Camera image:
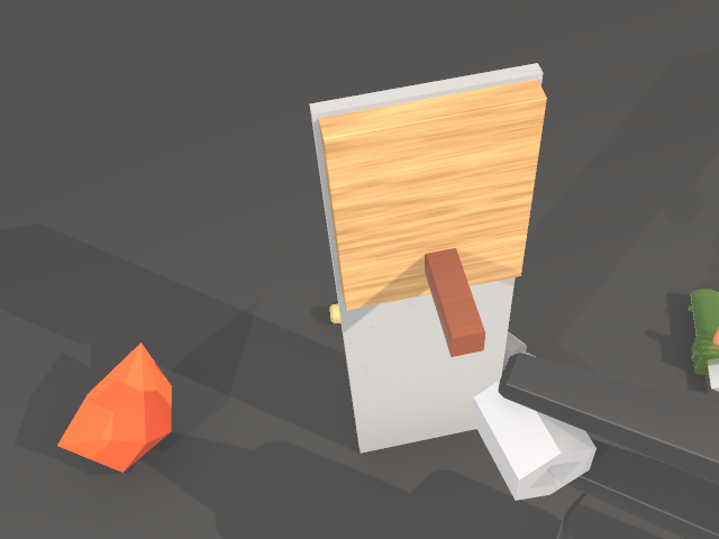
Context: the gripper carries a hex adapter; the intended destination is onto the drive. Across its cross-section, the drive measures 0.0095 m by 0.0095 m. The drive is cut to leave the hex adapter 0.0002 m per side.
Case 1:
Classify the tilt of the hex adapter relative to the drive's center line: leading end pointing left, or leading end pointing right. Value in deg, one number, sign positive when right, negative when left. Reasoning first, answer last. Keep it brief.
Leading end at (508, 393)
20 mm back along its center line: (548, 463)
If it were straight, that would be at (534, 468)
The difference has a component of 15.2 px right
At about 4.37 px/mm, that's 15.2 / 4.37 = 3.5 mm
Its rear end leans asin(3.5 / 20) = 10° that way, so its leading end points left
=> -10
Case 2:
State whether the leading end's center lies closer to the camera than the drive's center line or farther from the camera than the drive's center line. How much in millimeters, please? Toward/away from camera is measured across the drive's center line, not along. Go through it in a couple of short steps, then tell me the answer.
Leading end at (508, 393), drive at (467, 344)
Gap along the axis ≈ 23.3 mm
Pushed straight on, it lands at (481, 317)
Its miss has a component of 21.5 px closer to the camera
Scale that way ≈ 1.96 px/mm
Offset = 21.5 / 1.96 = 11.0 mm
=> closer, 11.0 mm
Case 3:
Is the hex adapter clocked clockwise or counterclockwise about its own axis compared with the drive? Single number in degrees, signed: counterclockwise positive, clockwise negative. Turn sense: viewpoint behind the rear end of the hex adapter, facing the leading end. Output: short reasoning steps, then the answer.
Across its leading end, its midline runs from (488, 417) to (529, 369)
Matched to the drive, that would run from (505, 413) to (511, 373)
So it's rolled about 30° clockwise
=> -30
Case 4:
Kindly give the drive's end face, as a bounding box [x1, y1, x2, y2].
[450, 331, 485, 357]
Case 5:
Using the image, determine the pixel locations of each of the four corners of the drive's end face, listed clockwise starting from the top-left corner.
(451, 338), (485, 331), (483, 350), (450, 357)
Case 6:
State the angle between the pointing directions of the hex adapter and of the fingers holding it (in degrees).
43 degrees
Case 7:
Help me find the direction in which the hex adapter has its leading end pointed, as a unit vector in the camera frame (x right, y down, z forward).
[-0.36, -0.72, 0.60]
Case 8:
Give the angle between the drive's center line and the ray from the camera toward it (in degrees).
59 degrees
